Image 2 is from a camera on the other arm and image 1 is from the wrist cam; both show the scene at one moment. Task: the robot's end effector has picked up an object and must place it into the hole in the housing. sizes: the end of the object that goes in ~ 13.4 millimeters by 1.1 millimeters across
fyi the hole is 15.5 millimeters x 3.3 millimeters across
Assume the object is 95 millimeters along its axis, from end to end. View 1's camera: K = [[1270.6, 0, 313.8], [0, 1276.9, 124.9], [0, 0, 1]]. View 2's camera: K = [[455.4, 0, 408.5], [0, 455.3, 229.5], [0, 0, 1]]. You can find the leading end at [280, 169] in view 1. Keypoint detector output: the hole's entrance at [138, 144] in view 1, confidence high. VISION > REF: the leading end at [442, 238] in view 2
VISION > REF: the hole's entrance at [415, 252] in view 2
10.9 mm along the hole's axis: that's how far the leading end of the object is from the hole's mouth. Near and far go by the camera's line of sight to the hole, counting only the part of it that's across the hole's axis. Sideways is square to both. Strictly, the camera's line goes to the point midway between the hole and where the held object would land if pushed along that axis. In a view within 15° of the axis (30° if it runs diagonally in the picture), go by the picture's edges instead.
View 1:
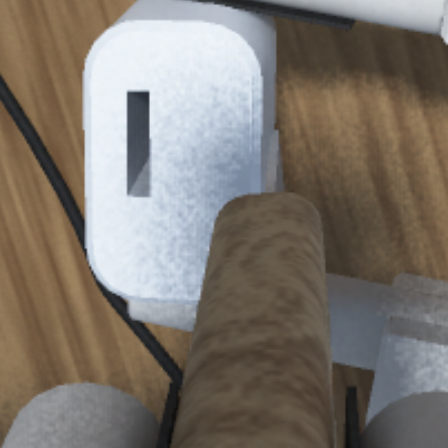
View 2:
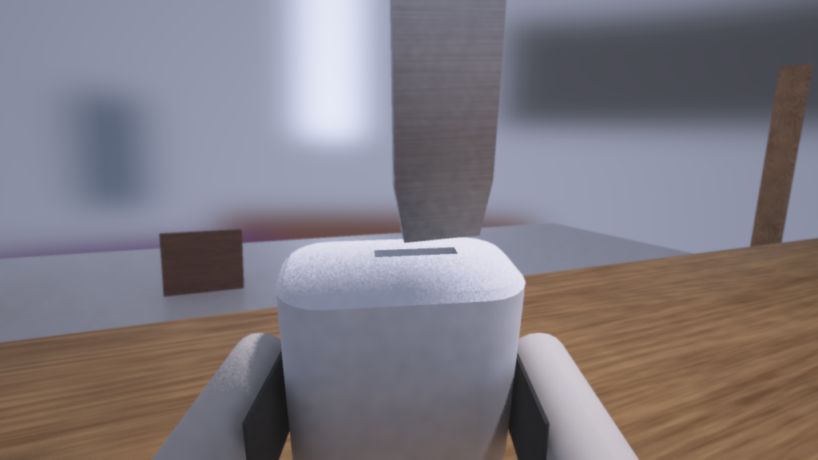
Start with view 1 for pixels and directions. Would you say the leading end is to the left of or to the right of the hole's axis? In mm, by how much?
19.3 mm right

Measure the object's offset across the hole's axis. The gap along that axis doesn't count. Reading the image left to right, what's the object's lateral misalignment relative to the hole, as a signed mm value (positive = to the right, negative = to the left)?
+19.3 mm

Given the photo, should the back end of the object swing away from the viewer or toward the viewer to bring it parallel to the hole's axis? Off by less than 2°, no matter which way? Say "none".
none

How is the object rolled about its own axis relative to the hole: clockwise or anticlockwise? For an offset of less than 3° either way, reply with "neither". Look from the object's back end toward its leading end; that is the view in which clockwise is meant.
Anticlockwise

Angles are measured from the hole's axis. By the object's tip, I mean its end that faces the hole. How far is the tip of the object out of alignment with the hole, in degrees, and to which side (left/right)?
2.2 degrees, left
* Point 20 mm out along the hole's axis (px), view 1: [113, 186]
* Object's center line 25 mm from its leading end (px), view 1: [276, 235]
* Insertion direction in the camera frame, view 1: [0.03, -0.25, 0.97]
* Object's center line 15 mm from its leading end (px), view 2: [445, 128]
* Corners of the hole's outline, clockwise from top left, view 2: [373, 250], [454, 247], [458, 253], [374, 257]
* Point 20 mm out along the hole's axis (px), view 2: [418, 145]
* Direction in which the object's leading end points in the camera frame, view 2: [0.00, 0.92, 0.39]
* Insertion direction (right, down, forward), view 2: [-0.01, 0.94, 0.35]
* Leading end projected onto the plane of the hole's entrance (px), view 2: [439, 308]
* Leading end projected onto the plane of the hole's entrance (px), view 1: [284, 147]
